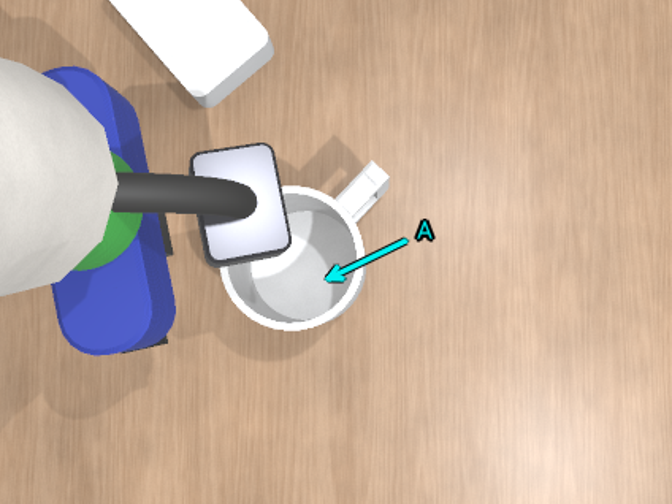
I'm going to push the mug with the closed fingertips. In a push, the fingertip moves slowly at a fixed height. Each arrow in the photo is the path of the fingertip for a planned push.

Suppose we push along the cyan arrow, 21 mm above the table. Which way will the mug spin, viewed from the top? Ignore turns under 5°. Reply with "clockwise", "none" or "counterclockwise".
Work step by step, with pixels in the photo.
The push goes from (405, 241) to (328, 278).
In the photo, it goes mostly left.
The center of mass is at (308, 253).
The push's line passes below the center of mass.
Pushing left, below the center of mass, turns it clockwise.
Answer: clockwise
